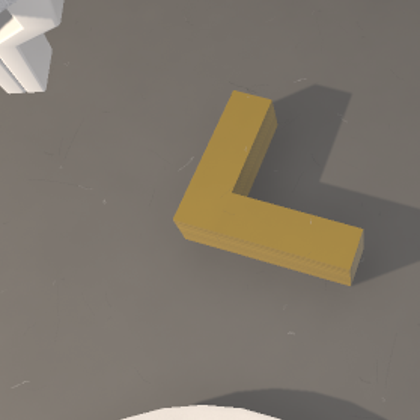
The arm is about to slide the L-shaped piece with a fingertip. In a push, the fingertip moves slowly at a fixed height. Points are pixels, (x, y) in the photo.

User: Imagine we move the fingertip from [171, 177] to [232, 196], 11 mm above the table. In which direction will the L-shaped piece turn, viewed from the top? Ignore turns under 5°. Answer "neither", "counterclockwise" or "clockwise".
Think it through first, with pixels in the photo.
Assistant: In the photo, it goes mostly right.
The center of mass is at [257, 200].
The push's line passes through the center of mass.
Pushing right, through the center of mass, slides it with almost no turn.
Answer: neither
